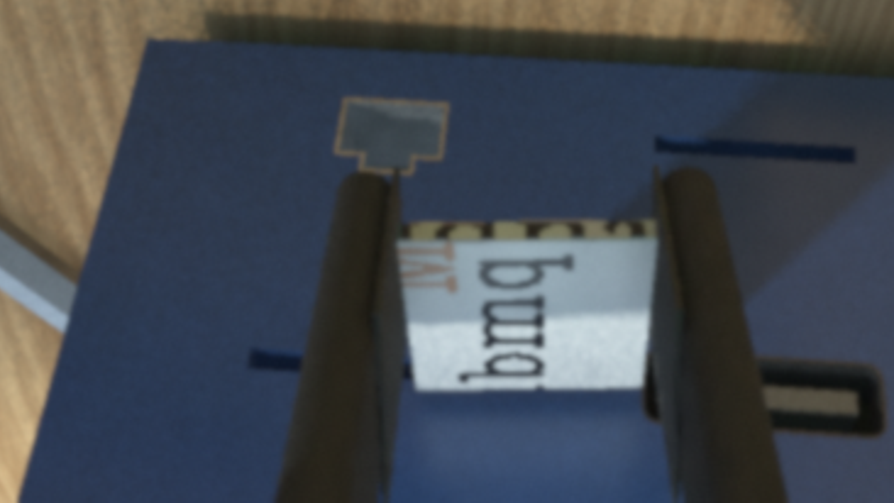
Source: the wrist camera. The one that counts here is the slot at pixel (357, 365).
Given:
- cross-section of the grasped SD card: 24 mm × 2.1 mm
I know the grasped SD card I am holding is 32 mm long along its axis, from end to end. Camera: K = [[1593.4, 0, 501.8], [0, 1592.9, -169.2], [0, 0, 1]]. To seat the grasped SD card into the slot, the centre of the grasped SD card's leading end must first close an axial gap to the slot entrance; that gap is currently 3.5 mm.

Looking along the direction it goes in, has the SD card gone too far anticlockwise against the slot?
Yes

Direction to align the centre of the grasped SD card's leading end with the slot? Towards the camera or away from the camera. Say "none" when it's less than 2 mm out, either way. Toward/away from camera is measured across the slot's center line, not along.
Away

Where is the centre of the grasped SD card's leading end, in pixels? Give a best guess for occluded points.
[528, 379]

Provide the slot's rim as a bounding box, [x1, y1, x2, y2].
[246, 347, 467, 383]

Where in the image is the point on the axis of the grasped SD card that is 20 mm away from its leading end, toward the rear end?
[527, 291]

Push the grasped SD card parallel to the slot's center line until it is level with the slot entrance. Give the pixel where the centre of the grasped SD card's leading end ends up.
[529, 393]
